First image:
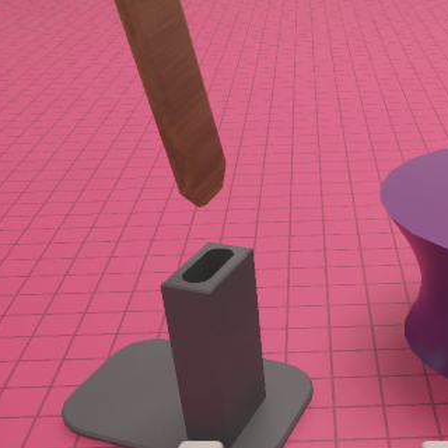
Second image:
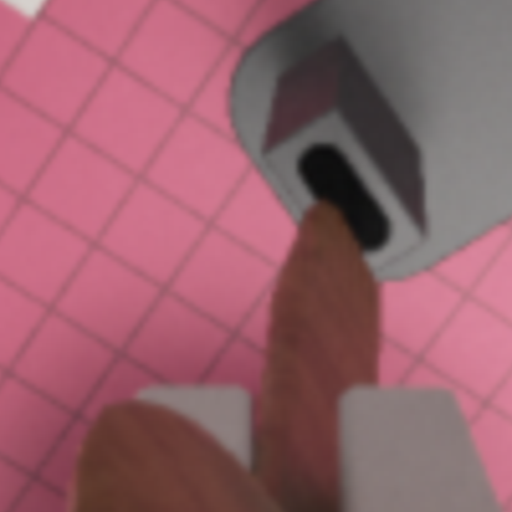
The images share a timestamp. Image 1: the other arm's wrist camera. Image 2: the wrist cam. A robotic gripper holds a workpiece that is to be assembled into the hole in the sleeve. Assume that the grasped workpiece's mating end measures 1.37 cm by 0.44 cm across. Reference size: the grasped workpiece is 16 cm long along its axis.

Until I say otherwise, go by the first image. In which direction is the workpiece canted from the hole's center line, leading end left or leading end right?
right
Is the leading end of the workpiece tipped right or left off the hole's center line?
right
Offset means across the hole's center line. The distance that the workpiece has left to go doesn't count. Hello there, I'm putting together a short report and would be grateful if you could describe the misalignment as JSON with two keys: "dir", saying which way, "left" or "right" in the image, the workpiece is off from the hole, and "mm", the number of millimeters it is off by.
{"dir": "right", "mm": 1.9}
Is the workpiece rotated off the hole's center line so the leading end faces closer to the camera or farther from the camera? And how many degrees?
farther, 5.2°
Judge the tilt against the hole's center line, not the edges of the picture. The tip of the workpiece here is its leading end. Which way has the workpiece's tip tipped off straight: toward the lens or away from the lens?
Away from the lens, by 5.2°.
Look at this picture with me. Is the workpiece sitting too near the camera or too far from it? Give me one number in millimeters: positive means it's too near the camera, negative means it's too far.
-1.0 mm
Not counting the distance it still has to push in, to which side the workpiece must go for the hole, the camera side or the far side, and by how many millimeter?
To the camera side, 1.0 mm.
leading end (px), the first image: (209, 195)
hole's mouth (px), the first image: (208, 264)
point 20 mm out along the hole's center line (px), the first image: (195, 169)
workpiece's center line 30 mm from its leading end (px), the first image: (159, 35)
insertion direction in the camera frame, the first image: [0.02, 0.80, 0.60]
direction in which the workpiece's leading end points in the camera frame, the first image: [0.17, 0.72, 0.68]
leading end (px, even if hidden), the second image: (343, 253)
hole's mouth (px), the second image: (344, 198)
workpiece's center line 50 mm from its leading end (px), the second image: (328, 330)
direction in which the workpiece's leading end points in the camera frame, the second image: [0.05, -0.12, 0.99]
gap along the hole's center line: 14.3 mm
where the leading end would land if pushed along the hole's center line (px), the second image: (345, 215)
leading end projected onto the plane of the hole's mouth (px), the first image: (217, 261)
